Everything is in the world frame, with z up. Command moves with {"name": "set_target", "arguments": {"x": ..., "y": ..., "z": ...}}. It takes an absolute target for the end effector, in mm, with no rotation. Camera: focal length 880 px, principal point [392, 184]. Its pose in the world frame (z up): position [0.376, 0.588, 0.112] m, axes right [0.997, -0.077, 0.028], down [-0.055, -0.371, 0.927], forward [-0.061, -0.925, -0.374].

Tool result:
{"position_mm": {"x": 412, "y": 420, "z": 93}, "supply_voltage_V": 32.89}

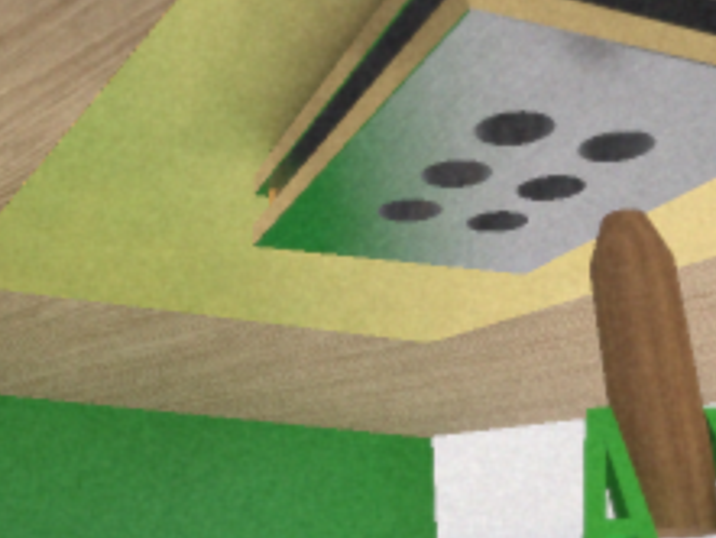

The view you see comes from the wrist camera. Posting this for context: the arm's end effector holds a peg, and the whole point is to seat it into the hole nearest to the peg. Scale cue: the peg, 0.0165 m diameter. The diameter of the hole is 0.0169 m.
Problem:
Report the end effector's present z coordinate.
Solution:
93 mm
